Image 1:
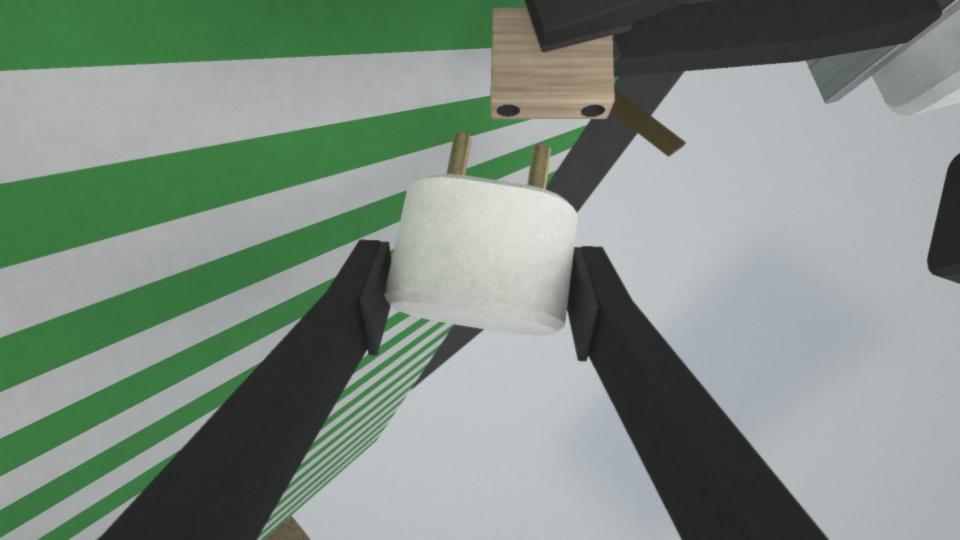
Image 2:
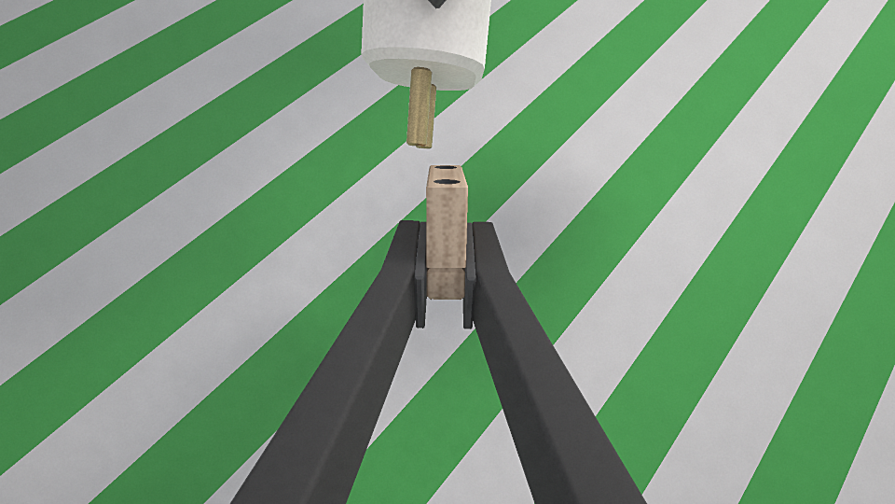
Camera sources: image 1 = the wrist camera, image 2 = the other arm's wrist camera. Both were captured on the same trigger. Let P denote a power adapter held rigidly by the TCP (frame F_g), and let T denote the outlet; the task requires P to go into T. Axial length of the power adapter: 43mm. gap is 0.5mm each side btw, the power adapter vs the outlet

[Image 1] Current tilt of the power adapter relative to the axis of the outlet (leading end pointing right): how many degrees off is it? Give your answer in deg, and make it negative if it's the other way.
+7
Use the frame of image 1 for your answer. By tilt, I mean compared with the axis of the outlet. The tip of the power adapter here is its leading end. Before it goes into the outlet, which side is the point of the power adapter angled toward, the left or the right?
It's angled toward the right.
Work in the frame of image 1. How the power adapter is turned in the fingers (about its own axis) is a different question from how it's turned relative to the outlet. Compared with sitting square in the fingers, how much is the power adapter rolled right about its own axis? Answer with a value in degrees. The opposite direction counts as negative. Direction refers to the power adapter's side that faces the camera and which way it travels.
0
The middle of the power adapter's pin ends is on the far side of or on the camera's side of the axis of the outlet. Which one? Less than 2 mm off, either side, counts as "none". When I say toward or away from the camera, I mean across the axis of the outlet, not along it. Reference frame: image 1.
far side
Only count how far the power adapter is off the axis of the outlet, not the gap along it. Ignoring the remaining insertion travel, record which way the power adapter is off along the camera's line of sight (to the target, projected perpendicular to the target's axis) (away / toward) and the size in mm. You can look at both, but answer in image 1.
Away, 5.6 mm
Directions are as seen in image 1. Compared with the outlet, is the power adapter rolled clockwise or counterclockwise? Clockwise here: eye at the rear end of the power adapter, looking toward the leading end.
clockwise
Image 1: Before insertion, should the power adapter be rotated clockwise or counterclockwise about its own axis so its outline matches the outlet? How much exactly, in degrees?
counterclockwise, 3 degrees
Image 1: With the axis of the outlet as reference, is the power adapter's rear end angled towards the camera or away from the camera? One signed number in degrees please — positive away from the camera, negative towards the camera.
-5
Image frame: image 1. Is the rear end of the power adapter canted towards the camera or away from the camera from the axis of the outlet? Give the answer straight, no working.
towards
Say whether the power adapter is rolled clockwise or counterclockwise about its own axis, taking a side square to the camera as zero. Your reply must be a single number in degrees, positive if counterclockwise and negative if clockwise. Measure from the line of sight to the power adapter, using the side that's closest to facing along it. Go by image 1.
+2
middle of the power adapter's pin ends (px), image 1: [502, 141]
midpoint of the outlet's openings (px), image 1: [550, 110]
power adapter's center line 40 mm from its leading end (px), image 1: [475, 305]
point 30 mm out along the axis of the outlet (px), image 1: [550, 239]
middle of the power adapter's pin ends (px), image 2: [420, 147]
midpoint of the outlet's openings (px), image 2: [446, 173]
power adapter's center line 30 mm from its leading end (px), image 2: [430, 9]
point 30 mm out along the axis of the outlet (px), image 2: [448, 20]
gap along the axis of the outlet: 4.5 mm
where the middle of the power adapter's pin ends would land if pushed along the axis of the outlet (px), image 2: [420, 166]
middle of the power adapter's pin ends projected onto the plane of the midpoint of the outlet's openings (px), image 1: [502, 124]
